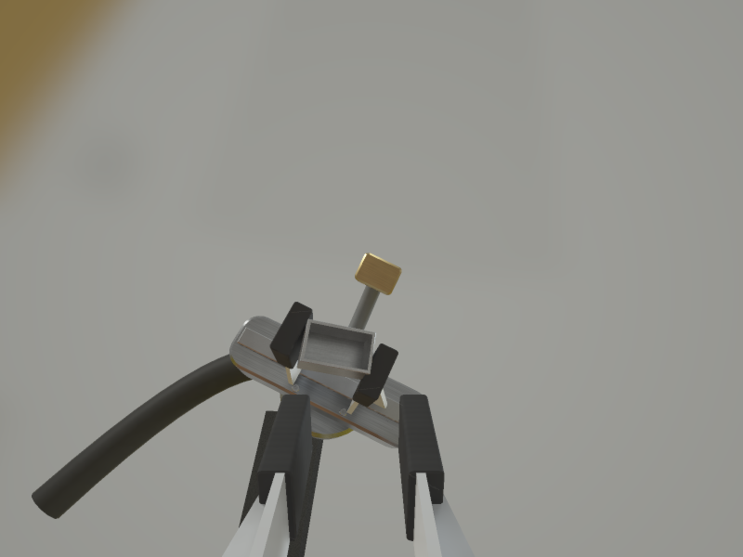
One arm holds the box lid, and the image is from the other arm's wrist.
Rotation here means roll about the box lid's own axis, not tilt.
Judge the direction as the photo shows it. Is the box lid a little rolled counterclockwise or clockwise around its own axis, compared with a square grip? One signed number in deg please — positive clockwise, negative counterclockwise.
-17
